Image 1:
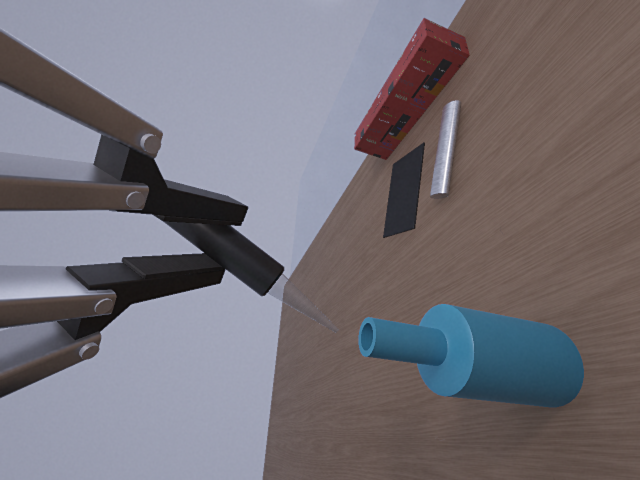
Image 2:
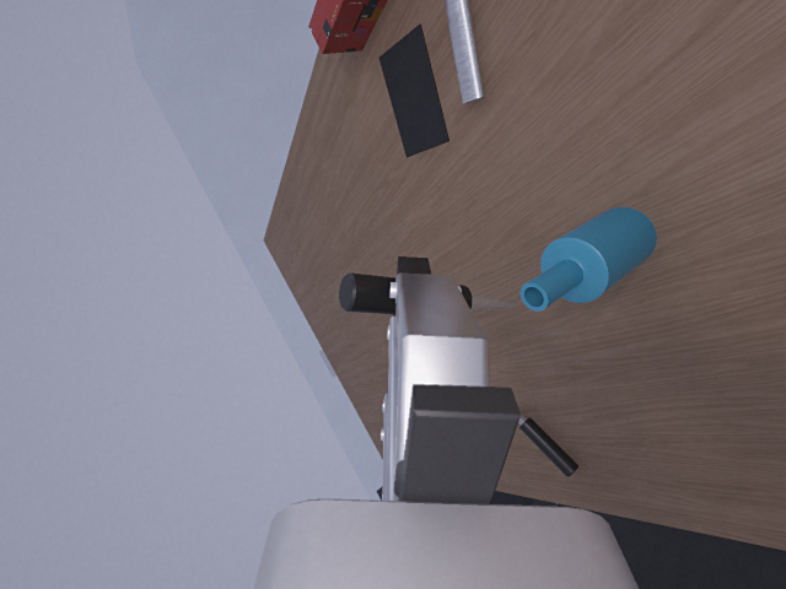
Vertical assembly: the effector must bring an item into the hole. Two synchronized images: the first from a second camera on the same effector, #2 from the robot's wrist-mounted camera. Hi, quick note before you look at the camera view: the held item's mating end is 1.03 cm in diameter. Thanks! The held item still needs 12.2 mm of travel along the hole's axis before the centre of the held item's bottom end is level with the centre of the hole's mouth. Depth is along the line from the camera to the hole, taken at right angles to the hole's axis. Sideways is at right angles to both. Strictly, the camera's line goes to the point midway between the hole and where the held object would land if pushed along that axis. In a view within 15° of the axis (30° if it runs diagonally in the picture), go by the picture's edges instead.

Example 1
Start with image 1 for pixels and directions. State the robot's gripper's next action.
Swing the item's tail end 27 degrees down in the image and 4 degrees closer to the camera, pivoting on its leading end. Shift the item 3.4 mm closer to the camera. Then slide it straight in.
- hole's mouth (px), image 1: (366, 336)
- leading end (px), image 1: (337, 330)
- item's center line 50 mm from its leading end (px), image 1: (242, 258)
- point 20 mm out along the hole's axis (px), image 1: (322, 329)
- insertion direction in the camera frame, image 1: [0.94, 0.22, 0.26]
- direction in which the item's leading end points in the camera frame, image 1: [0.79, 0.62, 0.05]
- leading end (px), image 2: (513, 305)
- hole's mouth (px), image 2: (533, 297)
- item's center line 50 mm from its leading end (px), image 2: (433, 299)
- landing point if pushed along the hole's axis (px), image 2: (528, 296)
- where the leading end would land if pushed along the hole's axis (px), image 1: (363, 334)
